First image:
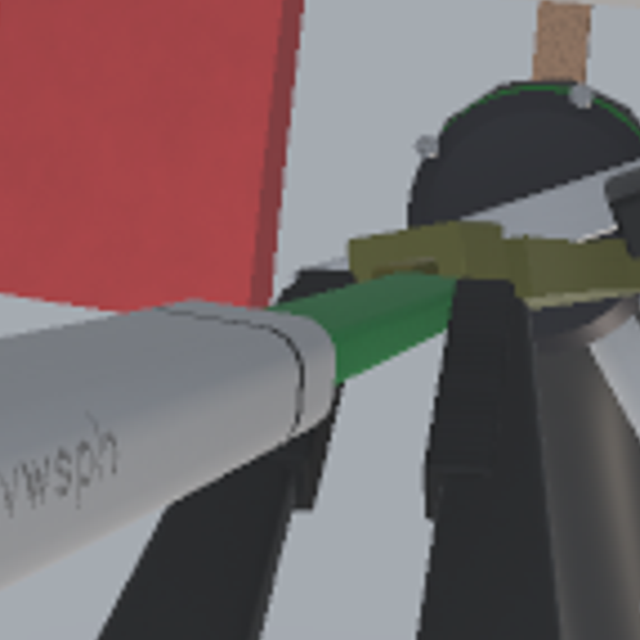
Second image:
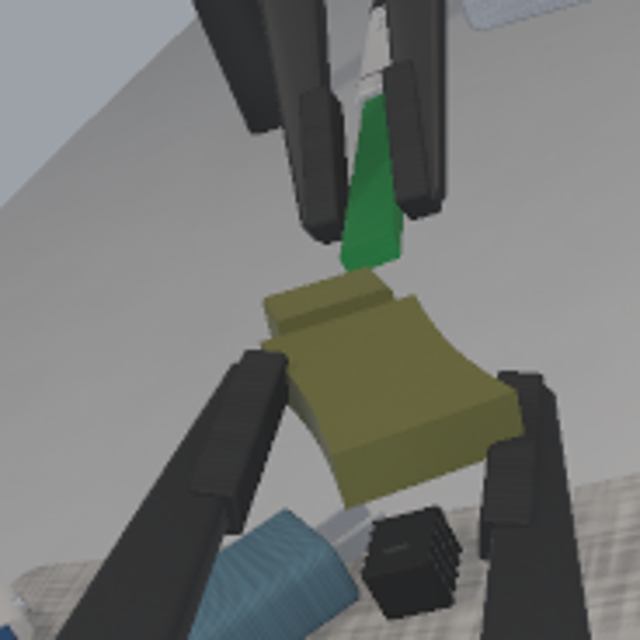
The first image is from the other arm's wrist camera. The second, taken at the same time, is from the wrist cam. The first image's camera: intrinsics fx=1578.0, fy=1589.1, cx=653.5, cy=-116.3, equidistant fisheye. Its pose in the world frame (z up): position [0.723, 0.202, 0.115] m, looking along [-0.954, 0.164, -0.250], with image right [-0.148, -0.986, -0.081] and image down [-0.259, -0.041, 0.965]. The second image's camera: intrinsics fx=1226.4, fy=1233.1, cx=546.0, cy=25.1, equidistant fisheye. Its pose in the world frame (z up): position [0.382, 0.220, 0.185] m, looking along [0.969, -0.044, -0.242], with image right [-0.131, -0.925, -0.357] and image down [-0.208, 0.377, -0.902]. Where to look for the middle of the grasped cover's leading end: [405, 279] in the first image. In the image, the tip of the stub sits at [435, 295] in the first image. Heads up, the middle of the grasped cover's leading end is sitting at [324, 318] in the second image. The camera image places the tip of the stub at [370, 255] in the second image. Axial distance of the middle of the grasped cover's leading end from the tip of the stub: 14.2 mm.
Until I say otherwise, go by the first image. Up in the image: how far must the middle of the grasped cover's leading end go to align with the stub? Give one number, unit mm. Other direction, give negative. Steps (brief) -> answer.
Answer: Leading end at [405, 279], stub at [435, 295]
Gap along the axis ≈ 14.2 mm
Pushed straight on, it lands at [376, 288]
Its miss has a component of 5.2 px up in the image
Scale that way ≈ 9.2 px/mm
Offset = 5.2 / 9.2 = 0.6 mm
Final answer: -0.6

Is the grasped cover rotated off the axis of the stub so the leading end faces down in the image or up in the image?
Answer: up

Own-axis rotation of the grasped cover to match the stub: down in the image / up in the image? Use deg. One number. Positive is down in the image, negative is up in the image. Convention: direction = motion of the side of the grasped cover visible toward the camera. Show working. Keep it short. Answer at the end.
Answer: Across its leading end, its midline runs from [399, 229] to [411, 330]
Matched to the stub, that would run from [410, 229] to [400, 329]
So it's rolled about 15° up in the image
Final answer: +15

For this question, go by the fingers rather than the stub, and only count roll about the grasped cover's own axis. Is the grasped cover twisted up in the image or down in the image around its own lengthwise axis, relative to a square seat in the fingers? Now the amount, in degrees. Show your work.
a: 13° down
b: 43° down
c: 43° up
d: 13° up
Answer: Across its leading end, its midline runs from [399, 229] to [411, 330]
Square in the fingers, that would run from [391, 232] to [420, 327]
So it's rolled about 13° down in the image
Final answer: a

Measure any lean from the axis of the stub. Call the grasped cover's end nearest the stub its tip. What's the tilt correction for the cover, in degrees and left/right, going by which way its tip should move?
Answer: 23° right
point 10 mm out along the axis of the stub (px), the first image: [453, 288]
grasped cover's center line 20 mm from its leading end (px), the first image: [497, 277]
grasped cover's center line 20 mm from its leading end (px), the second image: [367, 372]
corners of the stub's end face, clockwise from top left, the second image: [337, 254], [391, 233], [403, 256], [349, 277]
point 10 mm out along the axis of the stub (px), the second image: [367, 288]
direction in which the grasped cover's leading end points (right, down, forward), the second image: [-0.44, -0.14, 0.89]
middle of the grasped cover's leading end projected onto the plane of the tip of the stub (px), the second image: [332, 269]

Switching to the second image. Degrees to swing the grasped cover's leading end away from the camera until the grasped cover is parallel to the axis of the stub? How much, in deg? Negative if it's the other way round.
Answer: -13

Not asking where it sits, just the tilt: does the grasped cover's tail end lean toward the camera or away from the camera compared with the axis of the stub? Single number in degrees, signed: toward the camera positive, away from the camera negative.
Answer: +13

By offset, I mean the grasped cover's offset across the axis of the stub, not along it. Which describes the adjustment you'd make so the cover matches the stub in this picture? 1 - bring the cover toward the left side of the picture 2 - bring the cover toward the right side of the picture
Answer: 2
